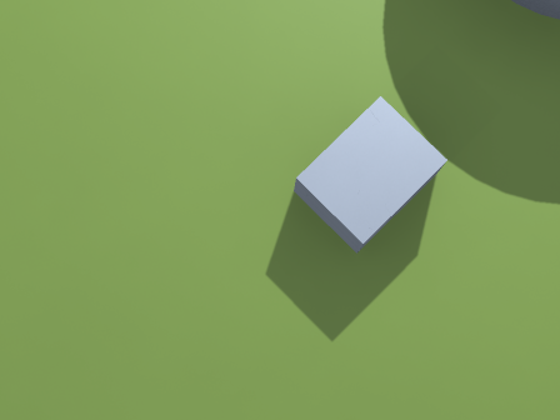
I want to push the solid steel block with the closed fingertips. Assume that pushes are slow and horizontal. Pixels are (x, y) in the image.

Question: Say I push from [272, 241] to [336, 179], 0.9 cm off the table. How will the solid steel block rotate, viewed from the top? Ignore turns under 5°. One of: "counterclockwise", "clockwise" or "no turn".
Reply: clockwise
